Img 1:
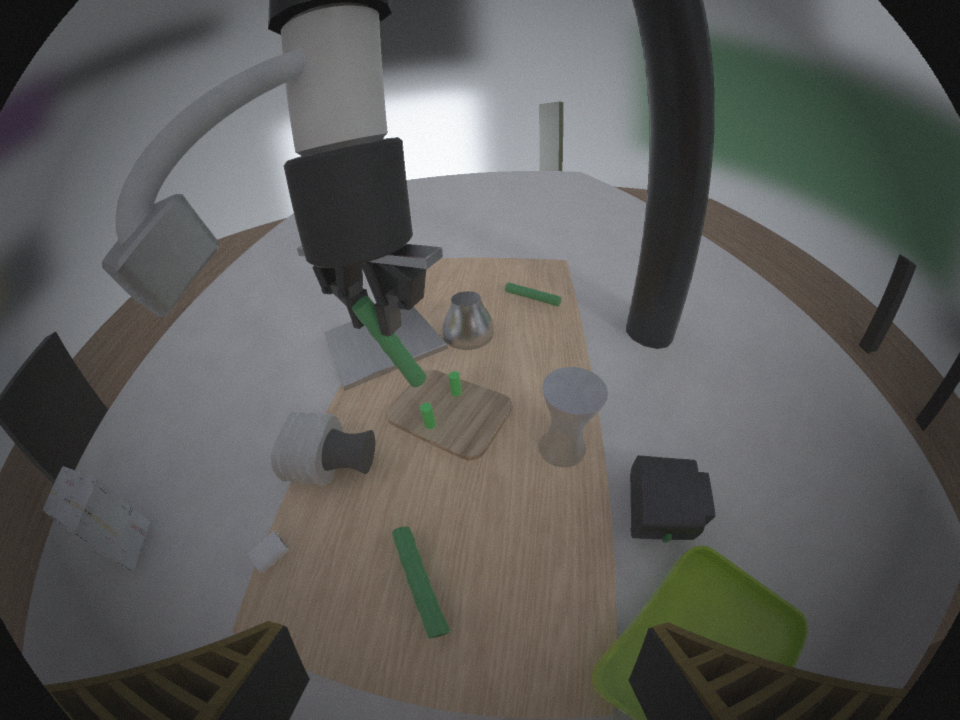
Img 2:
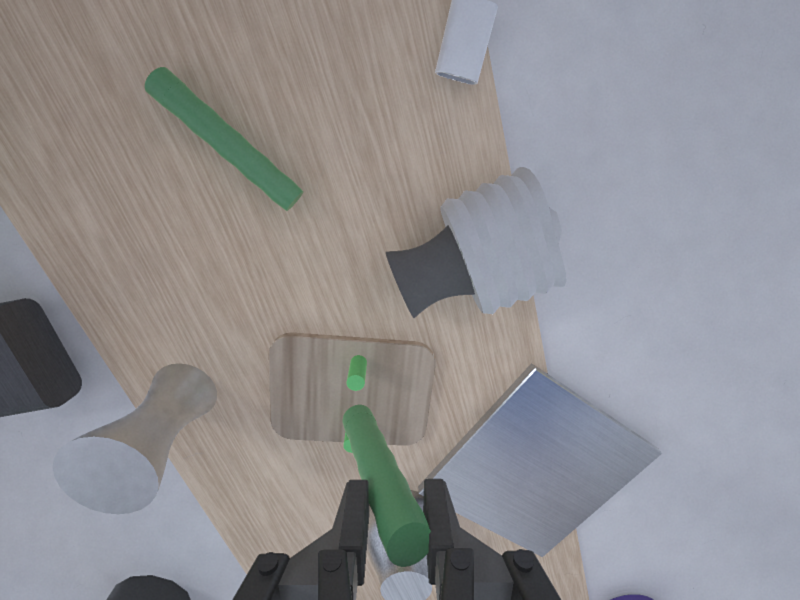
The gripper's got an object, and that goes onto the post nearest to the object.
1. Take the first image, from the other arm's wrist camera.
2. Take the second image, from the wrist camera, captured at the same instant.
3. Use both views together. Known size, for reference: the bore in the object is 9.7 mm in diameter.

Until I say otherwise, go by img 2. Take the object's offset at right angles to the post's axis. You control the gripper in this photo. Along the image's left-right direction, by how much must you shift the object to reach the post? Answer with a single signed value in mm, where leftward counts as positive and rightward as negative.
+3.2 mm
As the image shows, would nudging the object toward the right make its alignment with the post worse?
Yes
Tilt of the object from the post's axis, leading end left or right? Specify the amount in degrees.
Left, 13 degrees
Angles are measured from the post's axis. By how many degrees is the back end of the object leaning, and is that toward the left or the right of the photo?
13°, toward the right.
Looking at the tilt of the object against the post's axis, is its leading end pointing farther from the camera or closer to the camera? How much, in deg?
Farther, 14 degrees
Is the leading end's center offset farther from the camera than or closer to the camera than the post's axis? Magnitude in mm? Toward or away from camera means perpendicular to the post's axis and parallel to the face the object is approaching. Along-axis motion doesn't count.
Farther, 1.8 mm
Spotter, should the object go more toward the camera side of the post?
Yes
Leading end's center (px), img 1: (418, 380)
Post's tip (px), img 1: (425, 407)
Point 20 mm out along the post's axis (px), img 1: (421, 388)
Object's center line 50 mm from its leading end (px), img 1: (380, 329)
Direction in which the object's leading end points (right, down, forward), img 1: [0.37, 0.65, 0.66]
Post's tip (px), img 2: (355, 383)
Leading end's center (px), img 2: (357, 418)
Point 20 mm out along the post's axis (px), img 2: (351, 407)
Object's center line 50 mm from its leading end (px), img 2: (387, 489)
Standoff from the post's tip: 25.1 mm
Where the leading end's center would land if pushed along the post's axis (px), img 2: (361, 386)
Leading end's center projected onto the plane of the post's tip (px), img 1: (424, 404)
